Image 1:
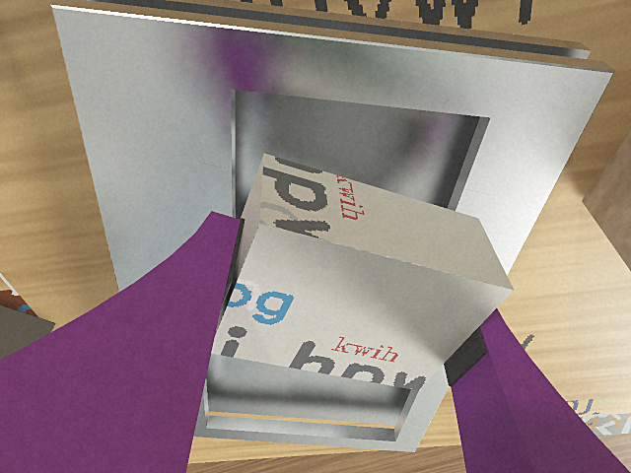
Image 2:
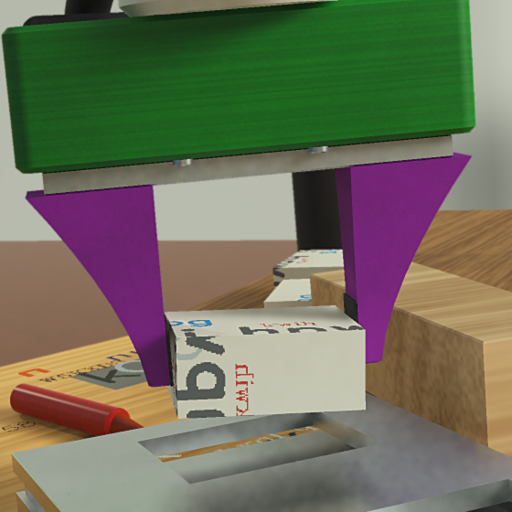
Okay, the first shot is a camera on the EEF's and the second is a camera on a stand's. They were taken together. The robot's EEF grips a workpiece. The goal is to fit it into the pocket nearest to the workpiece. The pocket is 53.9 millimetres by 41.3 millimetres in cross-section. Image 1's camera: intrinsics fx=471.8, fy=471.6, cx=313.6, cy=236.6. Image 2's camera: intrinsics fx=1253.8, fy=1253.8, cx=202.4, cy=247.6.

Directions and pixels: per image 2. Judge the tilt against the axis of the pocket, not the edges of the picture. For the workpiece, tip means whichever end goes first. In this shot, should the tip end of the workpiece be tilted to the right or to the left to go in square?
It should be tilted to the right.
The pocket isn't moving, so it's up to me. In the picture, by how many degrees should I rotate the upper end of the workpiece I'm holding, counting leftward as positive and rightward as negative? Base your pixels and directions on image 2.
4°
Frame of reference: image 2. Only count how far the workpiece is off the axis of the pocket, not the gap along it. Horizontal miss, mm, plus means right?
2 mm
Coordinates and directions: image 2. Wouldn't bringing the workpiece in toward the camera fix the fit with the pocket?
No
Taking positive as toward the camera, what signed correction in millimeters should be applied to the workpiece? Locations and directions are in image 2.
-6 mm
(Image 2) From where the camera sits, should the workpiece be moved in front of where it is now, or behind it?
behind
